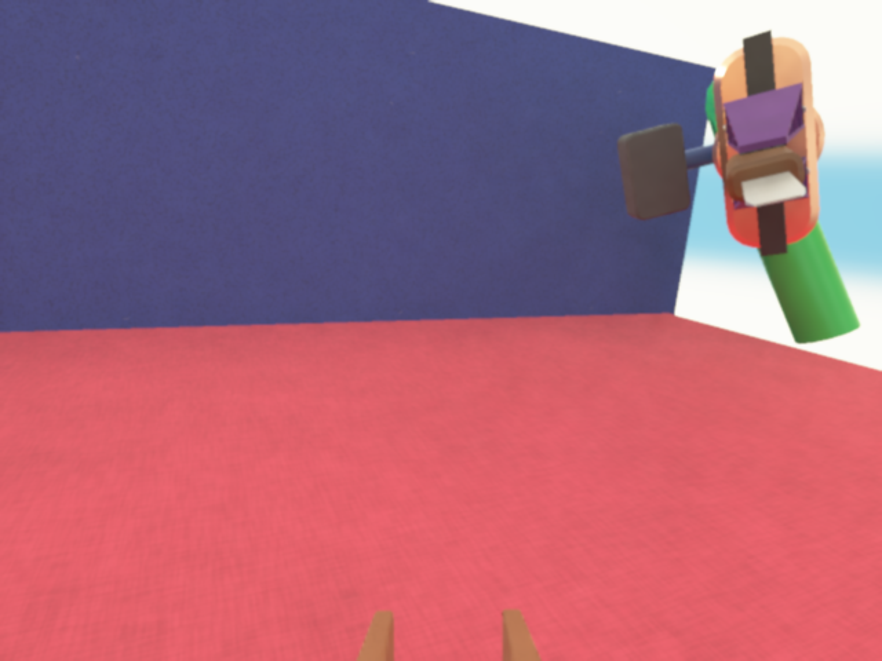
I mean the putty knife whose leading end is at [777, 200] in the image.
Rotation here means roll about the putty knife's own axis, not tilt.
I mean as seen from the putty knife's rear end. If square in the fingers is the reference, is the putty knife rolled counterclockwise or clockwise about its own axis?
Clockwise

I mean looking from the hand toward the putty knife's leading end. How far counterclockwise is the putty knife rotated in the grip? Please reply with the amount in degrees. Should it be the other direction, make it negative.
-2.4
